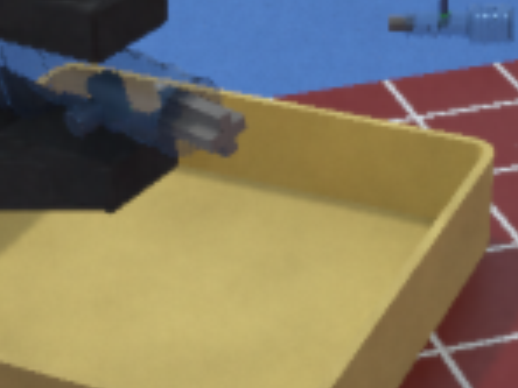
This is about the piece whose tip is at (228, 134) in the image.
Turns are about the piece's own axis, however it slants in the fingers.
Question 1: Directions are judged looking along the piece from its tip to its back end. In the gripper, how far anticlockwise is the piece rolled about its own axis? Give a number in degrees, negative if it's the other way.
12
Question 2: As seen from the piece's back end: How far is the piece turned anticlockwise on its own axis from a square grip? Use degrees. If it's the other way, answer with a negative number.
-12
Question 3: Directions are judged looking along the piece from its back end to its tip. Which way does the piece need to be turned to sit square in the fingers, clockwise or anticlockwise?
Anticlockwise
